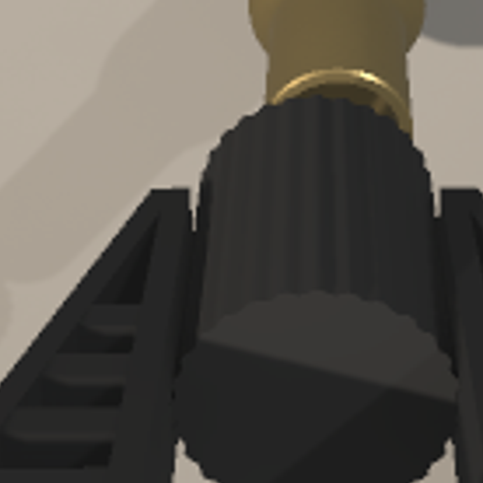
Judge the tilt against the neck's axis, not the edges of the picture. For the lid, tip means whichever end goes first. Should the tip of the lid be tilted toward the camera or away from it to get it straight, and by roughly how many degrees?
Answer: Toward the camera, 4°
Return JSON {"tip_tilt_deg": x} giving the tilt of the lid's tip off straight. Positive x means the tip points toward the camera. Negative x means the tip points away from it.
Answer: {"tip_tilt_deg": -4}
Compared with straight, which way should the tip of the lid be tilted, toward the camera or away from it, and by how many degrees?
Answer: Toward the camera, 4°
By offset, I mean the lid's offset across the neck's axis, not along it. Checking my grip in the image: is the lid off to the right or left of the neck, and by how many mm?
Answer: Left, 2 mm
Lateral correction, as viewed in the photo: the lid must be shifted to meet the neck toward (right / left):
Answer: Right
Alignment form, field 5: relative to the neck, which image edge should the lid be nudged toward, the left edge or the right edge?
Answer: Right edge
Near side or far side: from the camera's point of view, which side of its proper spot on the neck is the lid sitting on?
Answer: Near side
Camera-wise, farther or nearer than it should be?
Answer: Nearer
